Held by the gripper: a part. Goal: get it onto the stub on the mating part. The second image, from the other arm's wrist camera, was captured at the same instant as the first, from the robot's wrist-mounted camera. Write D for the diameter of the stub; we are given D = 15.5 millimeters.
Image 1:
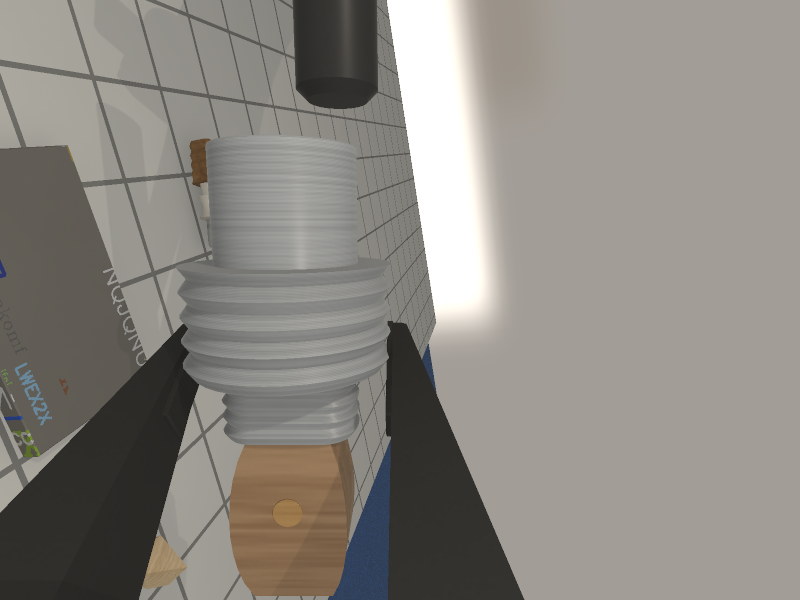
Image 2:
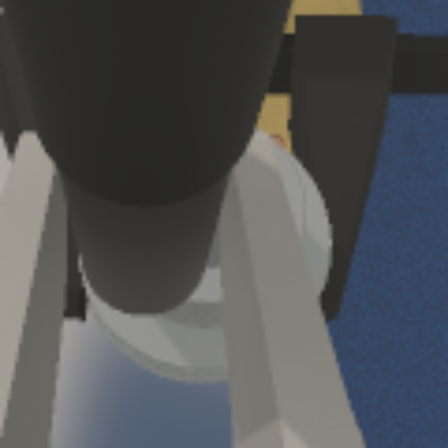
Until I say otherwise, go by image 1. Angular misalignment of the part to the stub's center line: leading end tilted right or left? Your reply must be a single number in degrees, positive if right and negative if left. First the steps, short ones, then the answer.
Leading end at [283, 147]
50 mm back along its center line: [293, 417]
If it were straight, that would be at [294, 420]
The difference has a component of 1.0 px left
At about 5.38 px/mm, that's 1.0 / 5.38 = 0.2 mm
Its tail end leans asin(0.2 / 50) = 0° that way
Final answer: 0
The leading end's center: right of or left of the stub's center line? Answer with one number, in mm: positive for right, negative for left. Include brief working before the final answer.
Leading end at [283, 147], stub at [337, 101]
Gap along the axis ≈ 9.9 mm
Pushed straight on, it lands at [281, 88]
Its miss has a component of 56.0 px left
Scale that way ≈ 5.6 px/mm
Offset = 56.0 / 5.6 = 10.0 mm
Final answer: -10.0
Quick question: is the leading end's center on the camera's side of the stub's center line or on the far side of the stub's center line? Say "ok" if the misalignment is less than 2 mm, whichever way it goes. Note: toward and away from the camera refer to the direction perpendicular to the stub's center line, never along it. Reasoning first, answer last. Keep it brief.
Leading end at [283, 147], stub at [337, 101]
Gap along the axis ≈ 9.9 mm
Pushed straight on, it lands at [281, 88]
Its miss has a component of 10.8 px towards the camera
Scale that way ≈ 1.58 px/mm
Offset = 10.8 / 1.58 = 6.8 mm
Final answer: Camera's side
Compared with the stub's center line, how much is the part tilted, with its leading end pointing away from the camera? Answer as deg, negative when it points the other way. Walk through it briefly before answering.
If it were straight, the part would be seen about 80° from end-on
It's seen about 82° from end-on
Its tail end leans 82 - 80 = 2° away from the camera, so its leading end points towards the camera
Final answer: -2
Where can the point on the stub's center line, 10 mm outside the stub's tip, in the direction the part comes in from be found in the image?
[339, 155]
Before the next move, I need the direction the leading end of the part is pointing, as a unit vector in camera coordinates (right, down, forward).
[0.00, -0.99, -0.16]
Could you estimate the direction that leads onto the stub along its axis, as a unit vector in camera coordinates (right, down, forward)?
[-0.01, -0.99, -0.13]
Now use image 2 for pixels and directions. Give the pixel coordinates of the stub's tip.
[143, 256]
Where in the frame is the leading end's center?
[210, 206]
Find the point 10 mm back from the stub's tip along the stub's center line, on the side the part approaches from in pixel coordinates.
[143, 270]
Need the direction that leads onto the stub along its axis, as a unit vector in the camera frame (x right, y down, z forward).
[-0.02, -0.26, -0.97]
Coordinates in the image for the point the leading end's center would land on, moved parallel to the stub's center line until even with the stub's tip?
[214, 189]
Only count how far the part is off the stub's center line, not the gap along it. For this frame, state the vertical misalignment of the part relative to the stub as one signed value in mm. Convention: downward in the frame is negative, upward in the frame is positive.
+8.4 mm
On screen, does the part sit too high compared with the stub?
Yes
